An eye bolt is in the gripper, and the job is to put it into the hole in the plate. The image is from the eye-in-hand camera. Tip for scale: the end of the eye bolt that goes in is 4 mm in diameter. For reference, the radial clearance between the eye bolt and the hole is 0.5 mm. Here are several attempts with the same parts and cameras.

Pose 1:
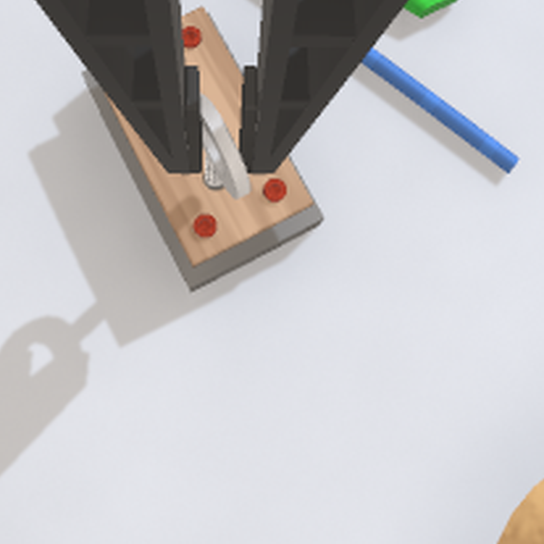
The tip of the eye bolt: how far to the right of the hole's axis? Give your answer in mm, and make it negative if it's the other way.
0.1

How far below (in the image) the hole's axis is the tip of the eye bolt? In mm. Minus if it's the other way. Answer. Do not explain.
1.1
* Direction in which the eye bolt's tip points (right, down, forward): [-0.06, 0.32, 0.94]

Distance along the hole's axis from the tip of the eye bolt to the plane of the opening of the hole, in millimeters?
Can't tell exactly from nearly end-on: about 0 to 16 mm. A look from the side would settle it.

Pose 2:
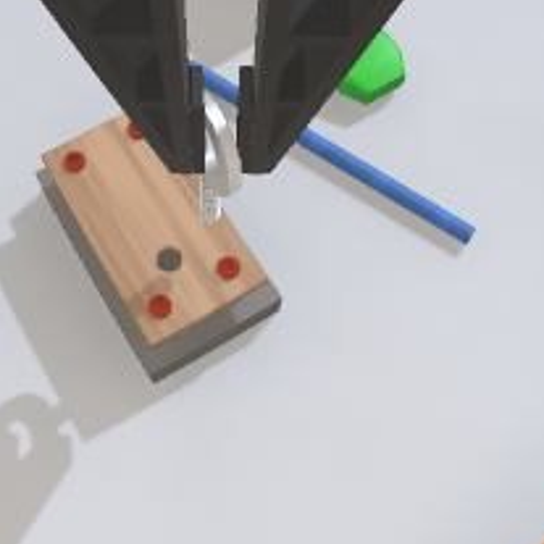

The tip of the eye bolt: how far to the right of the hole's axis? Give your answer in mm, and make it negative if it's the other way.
8.3

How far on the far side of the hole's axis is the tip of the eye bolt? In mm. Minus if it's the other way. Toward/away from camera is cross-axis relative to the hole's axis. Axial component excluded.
3.5
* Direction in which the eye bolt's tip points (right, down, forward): [-0.04, 0.67, 0.74]
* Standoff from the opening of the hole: 11.5 mm

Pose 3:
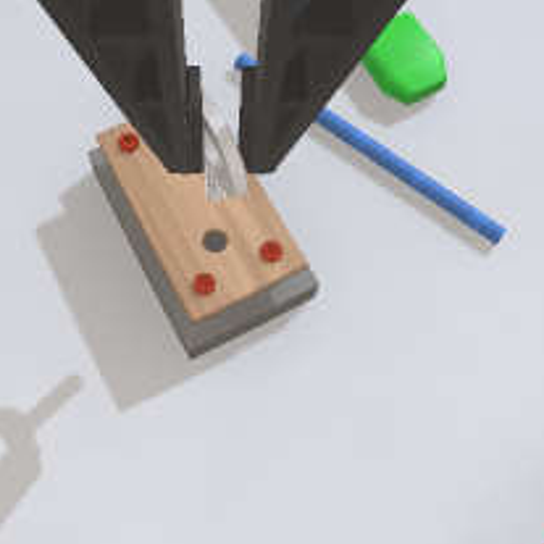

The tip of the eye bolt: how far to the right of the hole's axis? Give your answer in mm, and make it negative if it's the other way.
0.4

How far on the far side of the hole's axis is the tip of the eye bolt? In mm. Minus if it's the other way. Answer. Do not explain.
2.9
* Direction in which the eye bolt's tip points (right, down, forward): [-0.04, 0.47, 0.88]
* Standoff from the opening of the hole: 16.7 mm

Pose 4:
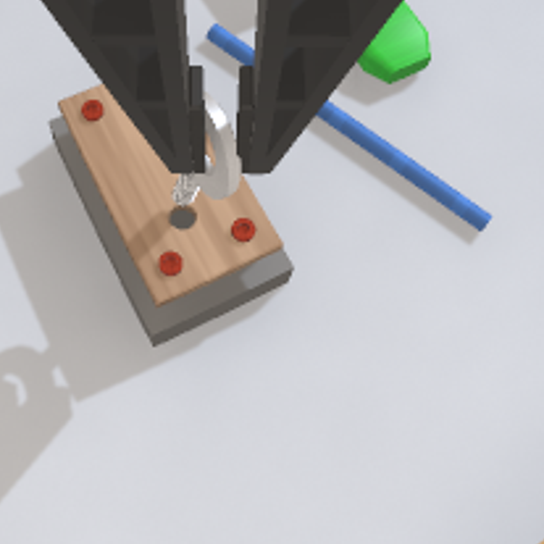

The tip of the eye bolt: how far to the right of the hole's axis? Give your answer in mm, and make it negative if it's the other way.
-0.1

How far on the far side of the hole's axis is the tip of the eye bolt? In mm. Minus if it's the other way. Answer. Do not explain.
2.3
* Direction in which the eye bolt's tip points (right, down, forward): [-0.26, 0.51, 0.82]
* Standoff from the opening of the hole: 4.0 mm

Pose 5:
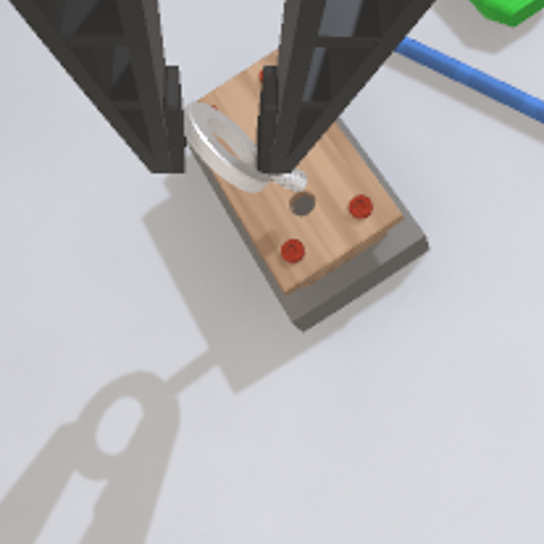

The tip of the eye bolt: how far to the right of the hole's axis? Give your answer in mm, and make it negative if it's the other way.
1.7

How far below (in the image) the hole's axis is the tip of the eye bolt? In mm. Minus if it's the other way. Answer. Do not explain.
-0.5
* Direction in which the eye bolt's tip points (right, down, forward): [0.62, 0.35, 0.70]
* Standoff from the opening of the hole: 8.7 mm

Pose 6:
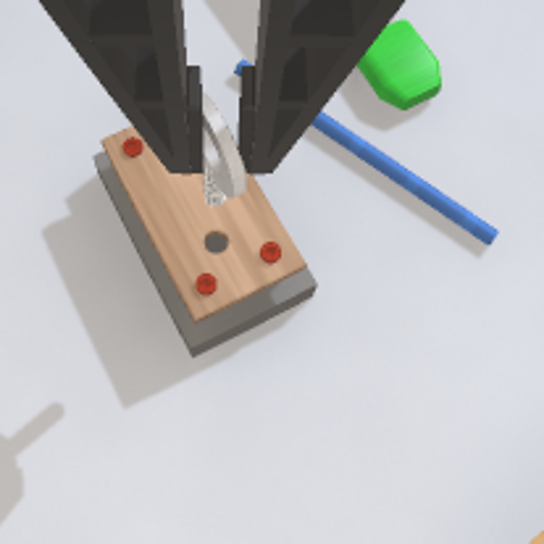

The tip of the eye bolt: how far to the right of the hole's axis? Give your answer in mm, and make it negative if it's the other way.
0.0

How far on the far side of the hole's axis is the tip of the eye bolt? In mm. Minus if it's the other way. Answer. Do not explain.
0.0
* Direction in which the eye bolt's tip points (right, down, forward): [-0.03, 0.52, 0.85]
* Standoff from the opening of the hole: 22.1 mm

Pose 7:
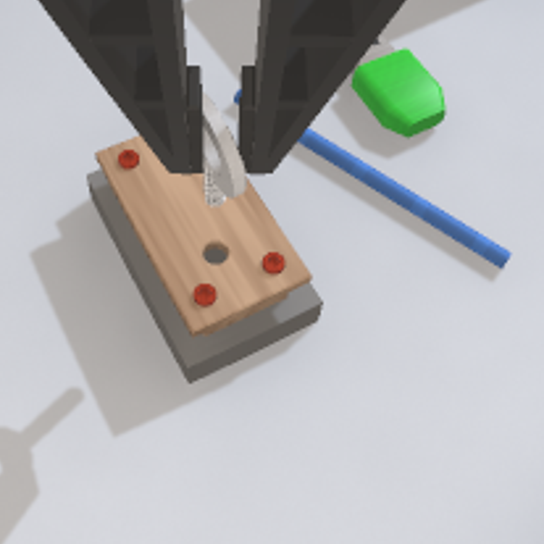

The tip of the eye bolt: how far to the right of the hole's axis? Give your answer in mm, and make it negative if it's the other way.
-0.1

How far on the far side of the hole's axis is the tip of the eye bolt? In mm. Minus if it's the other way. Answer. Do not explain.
3.4
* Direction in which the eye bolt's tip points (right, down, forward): [-0.03, 0.52, 0.85]
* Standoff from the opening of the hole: 14.4 mm

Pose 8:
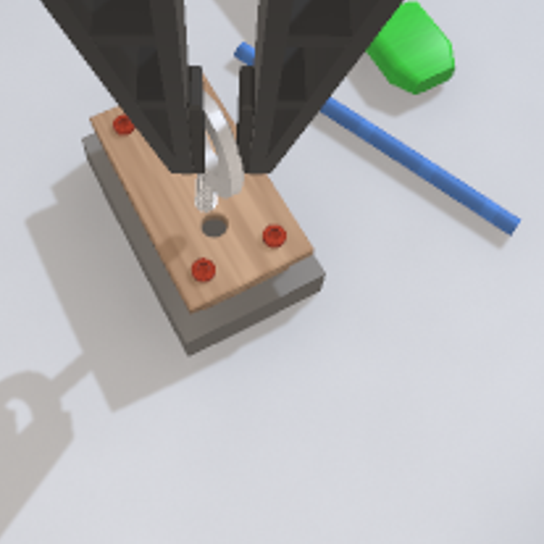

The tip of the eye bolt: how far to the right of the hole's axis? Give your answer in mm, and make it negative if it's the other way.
-1.5

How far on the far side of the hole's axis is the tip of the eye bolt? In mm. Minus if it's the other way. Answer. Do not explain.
1.2
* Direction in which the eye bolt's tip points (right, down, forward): [-0.09, 0.57, 0.82]
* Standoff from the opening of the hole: 6.6 mm
